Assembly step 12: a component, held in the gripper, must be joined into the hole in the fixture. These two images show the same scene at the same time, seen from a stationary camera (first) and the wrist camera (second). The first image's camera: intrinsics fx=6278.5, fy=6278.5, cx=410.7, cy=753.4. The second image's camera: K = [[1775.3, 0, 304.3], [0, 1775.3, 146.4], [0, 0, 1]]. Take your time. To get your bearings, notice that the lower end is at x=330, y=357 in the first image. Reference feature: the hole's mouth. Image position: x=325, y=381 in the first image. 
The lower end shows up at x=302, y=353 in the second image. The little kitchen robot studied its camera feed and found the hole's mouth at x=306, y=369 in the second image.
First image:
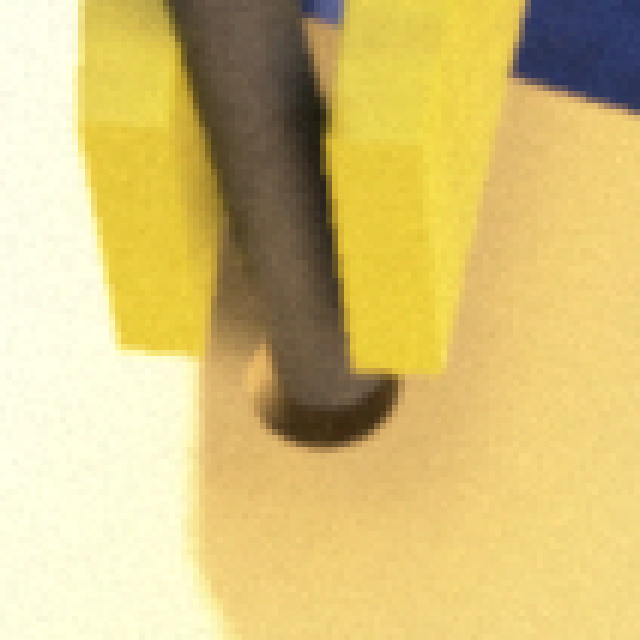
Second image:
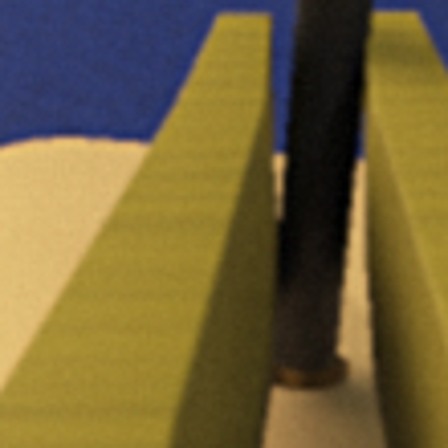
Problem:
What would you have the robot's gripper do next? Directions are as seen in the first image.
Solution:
Tilt the component's top 5° right and 5° toward the camera, pivoting on its lower end. Then push it straight in.
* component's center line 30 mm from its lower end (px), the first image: x=239, y=29
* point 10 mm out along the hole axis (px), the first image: x=314, y=290
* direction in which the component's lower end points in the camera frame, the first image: [0.14, 0.48, 0.87]
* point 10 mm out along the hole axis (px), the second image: x=304, y=267
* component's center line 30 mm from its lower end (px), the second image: x=331, y=40
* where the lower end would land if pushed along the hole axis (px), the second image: x=302, y=372
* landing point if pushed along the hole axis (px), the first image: x=332, y=373
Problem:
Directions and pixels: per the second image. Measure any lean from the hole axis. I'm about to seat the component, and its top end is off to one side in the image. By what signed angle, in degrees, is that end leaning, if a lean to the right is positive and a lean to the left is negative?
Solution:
6°
